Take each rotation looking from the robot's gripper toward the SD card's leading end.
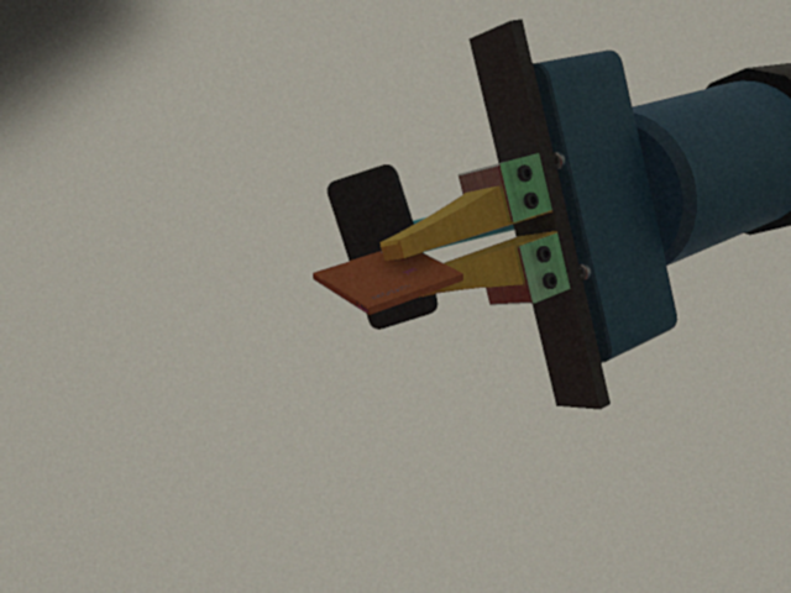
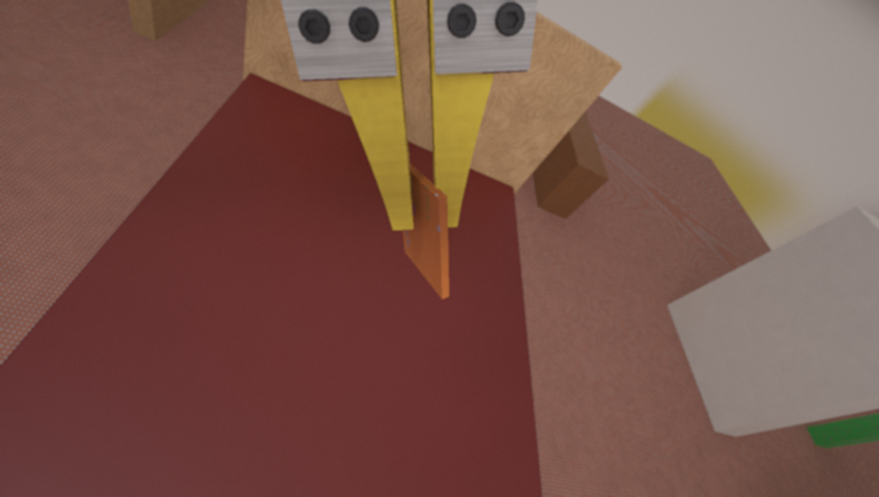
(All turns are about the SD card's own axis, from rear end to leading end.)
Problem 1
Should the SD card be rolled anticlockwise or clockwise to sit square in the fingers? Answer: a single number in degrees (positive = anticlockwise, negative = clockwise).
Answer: -26
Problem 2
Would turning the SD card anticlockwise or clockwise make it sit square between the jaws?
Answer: clockwise
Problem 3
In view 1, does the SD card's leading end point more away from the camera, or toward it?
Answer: toward
